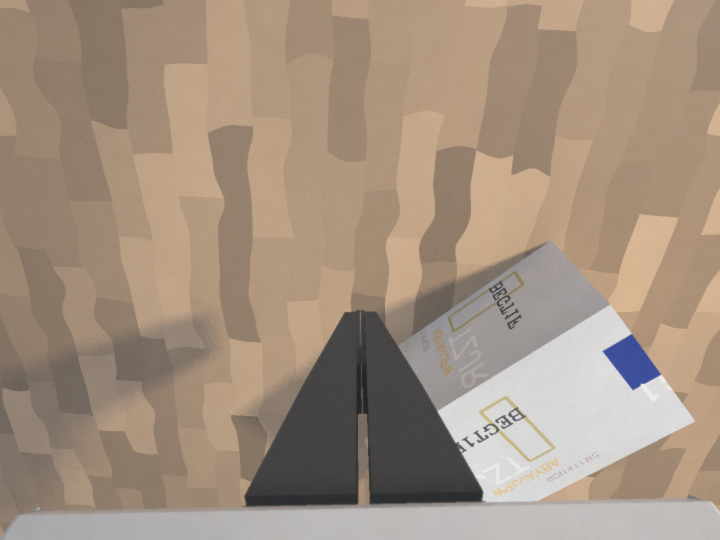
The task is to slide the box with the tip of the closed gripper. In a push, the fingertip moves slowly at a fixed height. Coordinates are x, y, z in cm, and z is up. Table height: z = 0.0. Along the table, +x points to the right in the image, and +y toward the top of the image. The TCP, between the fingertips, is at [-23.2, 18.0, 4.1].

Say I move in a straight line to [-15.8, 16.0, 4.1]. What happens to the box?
It slides, and turns clockwise by about 35° (seen from above).

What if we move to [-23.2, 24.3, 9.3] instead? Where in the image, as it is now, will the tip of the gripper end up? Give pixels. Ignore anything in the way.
[365, 183]

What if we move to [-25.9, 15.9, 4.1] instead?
[278, 387]

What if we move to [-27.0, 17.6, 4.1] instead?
[235, 345]

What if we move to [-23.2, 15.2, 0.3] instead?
[359, 337]

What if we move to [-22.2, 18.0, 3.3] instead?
[393, 319]

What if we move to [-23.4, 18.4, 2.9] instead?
[353, 303]

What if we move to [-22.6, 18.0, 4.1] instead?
[379, 333]
